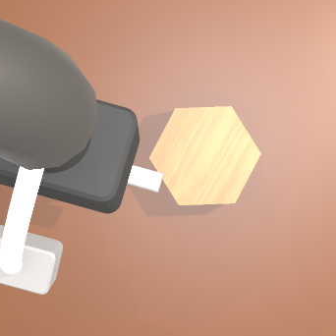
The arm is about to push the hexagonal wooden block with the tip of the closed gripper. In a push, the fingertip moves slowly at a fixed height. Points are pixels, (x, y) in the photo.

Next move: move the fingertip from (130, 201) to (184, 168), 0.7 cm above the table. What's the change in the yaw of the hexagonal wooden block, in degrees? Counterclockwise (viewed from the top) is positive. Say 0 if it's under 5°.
0
